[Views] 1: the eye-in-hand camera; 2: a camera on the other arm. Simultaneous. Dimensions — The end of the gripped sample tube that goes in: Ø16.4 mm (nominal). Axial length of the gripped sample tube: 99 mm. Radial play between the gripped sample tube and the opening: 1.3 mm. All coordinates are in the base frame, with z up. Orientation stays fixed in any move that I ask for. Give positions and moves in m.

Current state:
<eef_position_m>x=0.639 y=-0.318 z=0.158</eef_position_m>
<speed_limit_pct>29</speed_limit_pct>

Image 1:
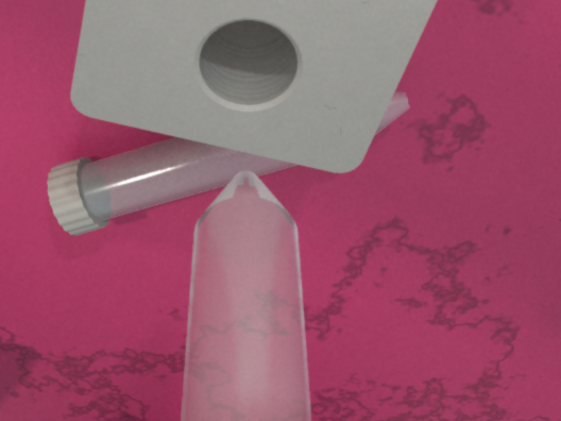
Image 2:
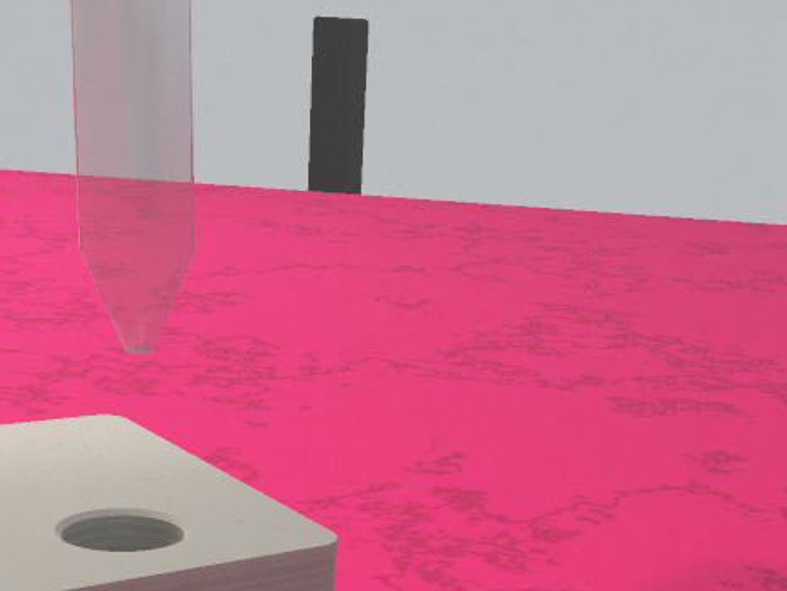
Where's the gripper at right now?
x=0.639 y=-0.318 z=0.158
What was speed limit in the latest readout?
29%
